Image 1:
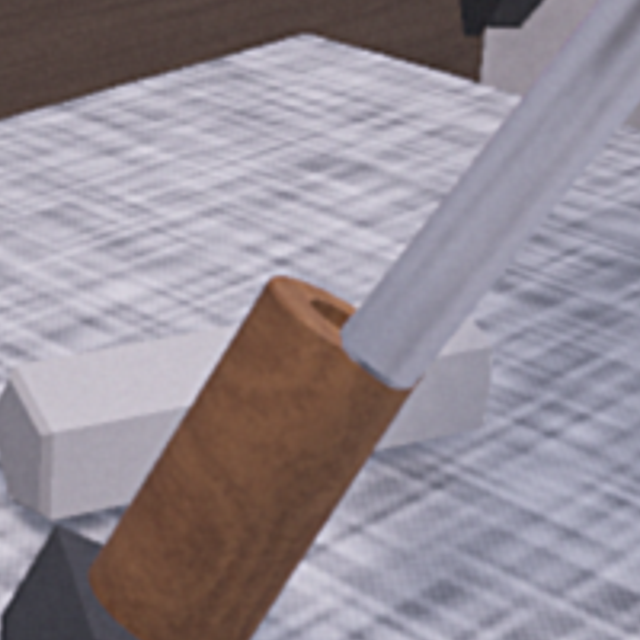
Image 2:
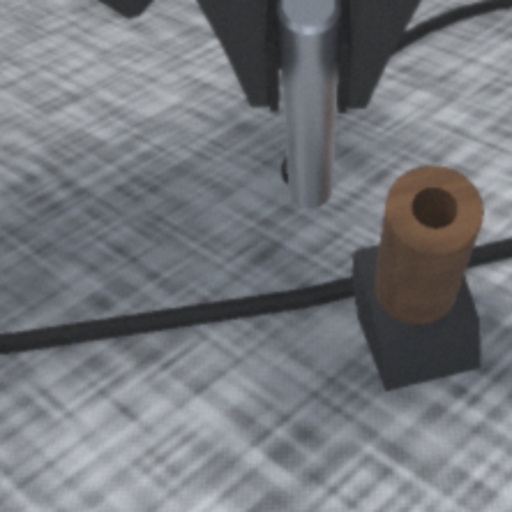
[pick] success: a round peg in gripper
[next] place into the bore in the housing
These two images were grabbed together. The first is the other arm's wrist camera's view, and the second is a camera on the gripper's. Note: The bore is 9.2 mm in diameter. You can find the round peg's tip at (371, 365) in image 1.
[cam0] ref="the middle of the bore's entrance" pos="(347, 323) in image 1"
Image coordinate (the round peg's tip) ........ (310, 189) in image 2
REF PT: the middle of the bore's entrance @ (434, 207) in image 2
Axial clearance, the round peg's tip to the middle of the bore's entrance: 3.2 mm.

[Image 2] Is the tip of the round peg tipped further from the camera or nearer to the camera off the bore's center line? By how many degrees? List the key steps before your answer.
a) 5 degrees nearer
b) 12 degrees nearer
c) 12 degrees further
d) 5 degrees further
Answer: Tip at (310, 189)
50 mm back along its center line: (309, 63)
If it were straight, that would be at (310, 36)
The difference has a component of 26.0 px nearer to the camera
At about 5.55 px/mm, that's 26.0 / 5.55 = 4.7 mm
Its rear end leans asin(4.7 / 50) = 5° that way, so its tip points further from the camera
=> d
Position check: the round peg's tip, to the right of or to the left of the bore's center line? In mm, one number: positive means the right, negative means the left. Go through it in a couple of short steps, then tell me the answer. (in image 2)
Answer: Tip at (310, 189), bore at (434, 207)
Gap along the axis ≈ 3.2 mm
Pushed straight in, it lands at (310, 196)
Its miss has a component of 124.5 px to the left
Scale that way ≈ 5.06 px/mm
Offset = 124.5 / 5.06 = 24.6 mm
=> -24.6
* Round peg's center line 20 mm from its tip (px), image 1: (500, 200)
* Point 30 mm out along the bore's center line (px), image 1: (496, 87)
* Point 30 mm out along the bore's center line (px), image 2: (453, 129)
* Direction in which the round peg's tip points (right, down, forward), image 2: [-0.02, 0.37, 0.93]
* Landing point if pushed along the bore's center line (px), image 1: (353, 392)
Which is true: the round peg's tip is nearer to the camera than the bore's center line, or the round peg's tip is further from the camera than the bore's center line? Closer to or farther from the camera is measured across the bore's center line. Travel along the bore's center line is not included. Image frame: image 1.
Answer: Nearer
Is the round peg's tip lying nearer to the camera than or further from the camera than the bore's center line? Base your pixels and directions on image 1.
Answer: Nearer
